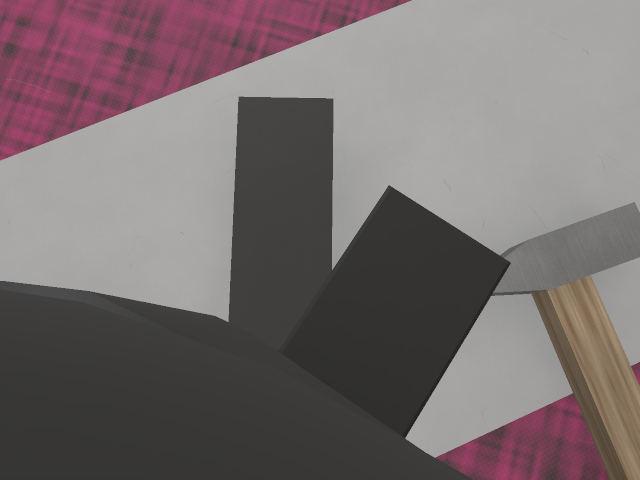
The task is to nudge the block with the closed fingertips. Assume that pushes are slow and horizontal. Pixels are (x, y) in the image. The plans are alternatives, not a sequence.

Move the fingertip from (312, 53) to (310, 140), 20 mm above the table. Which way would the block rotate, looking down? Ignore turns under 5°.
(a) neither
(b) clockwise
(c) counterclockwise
a

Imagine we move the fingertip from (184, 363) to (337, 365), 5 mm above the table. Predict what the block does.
It slides, and turns counterclockwise by about 45° (seen from above).

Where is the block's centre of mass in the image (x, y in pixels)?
(285, 246)

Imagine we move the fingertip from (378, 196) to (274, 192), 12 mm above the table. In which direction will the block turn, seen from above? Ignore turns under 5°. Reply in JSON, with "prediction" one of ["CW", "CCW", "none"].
{"prediction": "CCW"}

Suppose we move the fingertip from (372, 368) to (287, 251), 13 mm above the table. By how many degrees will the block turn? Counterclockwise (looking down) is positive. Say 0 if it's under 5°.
-33

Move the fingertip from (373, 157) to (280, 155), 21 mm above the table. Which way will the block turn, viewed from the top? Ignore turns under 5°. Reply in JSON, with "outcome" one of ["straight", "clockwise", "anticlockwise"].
{"outcome": "anticlockwise"}

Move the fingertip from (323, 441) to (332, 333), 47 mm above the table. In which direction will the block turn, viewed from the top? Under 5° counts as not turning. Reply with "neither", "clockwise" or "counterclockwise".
counterclockwise

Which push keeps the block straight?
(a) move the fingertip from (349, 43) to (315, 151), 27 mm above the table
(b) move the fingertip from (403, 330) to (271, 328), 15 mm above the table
(a)
